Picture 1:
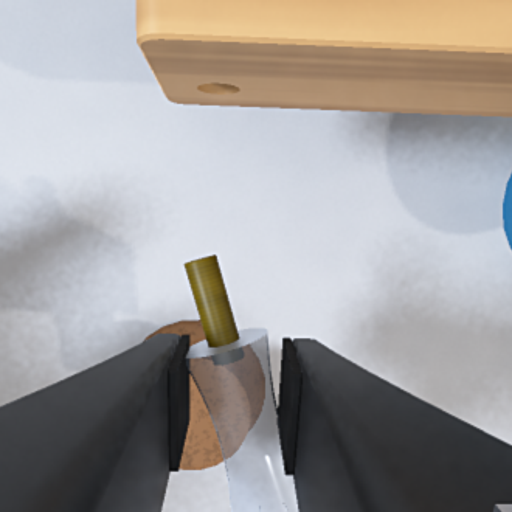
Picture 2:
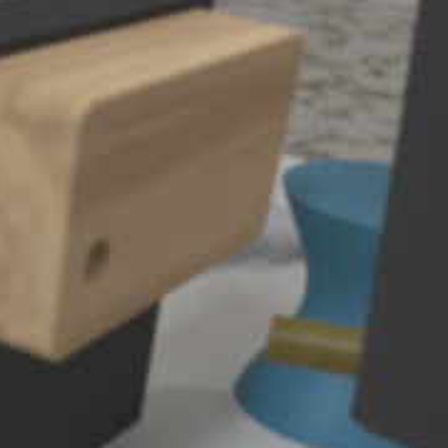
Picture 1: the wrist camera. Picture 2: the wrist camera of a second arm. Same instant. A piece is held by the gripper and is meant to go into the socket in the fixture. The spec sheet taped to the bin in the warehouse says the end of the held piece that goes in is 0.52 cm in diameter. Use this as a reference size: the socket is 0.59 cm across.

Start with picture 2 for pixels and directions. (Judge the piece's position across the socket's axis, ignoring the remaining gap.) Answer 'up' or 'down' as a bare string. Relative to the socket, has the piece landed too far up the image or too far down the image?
down
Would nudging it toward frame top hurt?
No
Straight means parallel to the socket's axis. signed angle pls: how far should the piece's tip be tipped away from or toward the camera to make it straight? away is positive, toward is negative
+15°
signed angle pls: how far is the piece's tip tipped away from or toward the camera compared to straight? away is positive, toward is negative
-15°
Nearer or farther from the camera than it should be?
nearer
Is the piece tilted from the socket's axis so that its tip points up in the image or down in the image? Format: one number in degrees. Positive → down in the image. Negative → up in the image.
8
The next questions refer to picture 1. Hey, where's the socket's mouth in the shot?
[218, 89]
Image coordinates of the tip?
[199, 258]
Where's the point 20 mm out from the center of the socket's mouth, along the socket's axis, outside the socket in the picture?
[215, 239]
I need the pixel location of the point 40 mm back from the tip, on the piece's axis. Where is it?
[265, 487]
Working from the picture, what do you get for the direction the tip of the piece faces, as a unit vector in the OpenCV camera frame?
[-0.27, -0.93, -0.25]
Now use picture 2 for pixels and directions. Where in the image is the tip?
[268, 337]
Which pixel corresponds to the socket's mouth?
[96, 262]
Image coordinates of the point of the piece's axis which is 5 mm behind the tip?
[315, 345]
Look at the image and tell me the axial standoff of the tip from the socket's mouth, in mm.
23 mm
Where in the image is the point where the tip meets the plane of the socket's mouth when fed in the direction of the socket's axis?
[85, 276]
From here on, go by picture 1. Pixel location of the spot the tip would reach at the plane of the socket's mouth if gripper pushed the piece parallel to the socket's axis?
[201, 90]
